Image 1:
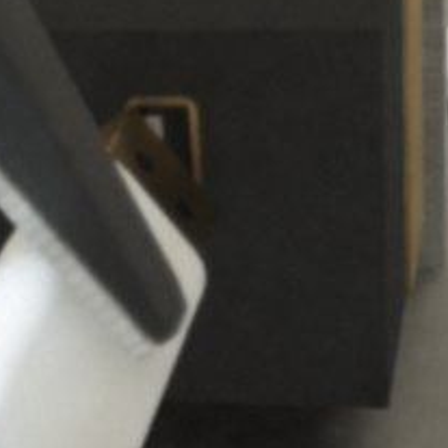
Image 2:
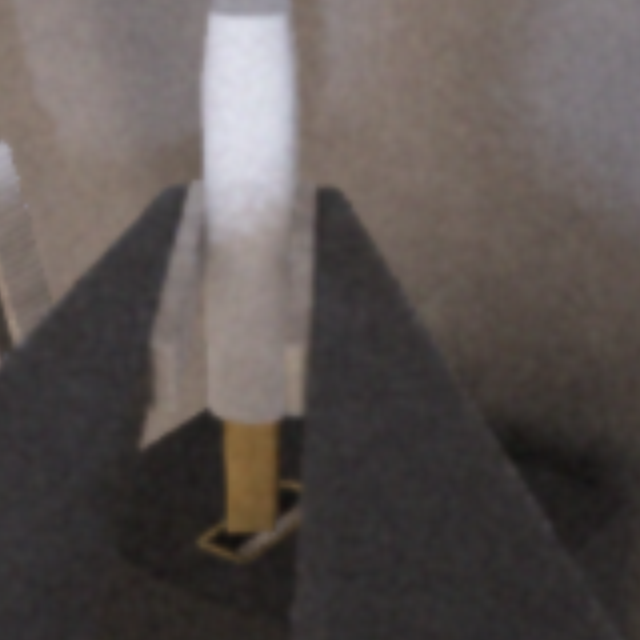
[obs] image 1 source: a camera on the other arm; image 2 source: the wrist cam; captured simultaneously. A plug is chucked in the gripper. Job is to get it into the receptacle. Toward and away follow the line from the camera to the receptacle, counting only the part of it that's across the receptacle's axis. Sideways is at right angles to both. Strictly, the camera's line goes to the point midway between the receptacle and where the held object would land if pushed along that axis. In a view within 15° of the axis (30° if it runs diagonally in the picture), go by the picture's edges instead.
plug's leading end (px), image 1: (158, 170)
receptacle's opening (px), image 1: (165, 171)
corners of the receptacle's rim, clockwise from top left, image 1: (131, 104), (189, 104), (197, 237), (142, 236)
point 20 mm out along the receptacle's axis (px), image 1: (114, 272)
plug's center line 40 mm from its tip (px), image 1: (29, 426)
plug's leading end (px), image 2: (254, 499)
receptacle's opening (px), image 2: (265, 520)
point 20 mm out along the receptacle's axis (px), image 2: (257, 332)
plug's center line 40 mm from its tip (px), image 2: (251, 96)
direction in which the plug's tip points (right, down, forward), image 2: [0.00, 0.94, 0.34]
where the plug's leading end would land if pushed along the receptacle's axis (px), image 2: (256, 526)
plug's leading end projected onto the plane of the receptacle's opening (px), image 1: (165, 157)
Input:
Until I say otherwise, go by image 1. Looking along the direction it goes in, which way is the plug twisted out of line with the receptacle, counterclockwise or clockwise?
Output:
It's twisted 35° counterclockwise out of line.
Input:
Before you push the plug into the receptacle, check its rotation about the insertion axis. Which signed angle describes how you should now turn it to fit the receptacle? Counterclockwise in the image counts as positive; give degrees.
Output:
-35°
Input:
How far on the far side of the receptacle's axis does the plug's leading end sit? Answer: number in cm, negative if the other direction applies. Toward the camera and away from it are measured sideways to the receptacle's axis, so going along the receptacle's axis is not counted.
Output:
-0.12
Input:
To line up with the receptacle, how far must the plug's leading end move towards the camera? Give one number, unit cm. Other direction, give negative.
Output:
-0.12
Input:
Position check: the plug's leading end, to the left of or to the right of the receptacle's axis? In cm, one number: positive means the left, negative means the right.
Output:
+0.06
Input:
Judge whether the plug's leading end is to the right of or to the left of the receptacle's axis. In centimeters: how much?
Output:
left, 0.06 cm
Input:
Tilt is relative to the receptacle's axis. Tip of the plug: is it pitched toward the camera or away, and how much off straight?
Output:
Toward, 2°
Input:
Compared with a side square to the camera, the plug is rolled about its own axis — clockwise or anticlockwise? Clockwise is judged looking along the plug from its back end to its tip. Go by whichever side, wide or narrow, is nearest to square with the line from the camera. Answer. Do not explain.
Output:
clockwise
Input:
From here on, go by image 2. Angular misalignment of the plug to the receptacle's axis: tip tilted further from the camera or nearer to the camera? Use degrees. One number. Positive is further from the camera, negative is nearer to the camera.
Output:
-1
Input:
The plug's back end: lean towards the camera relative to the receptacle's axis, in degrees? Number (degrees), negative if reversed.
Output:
-1
